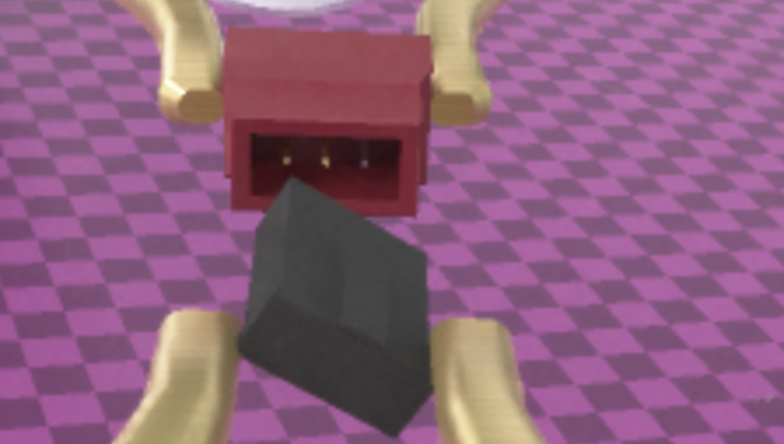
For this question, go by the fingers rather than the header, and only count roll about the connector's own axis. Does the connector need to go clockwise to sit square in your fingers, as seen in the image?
No
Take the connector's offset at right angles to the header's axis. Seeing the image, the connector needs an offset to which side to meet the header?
The left
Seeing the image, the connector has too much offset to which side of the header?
The right
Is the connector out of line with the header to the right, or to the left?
right
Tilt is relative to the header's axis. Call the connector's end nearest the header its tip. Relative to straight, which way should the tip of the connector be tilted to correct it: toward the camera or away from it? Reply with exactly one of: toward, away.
away
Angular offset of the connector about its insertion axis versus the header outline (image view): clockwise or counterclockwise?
clockwise
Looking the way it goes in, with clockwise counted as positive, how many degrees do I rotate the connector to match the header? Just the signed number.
-31
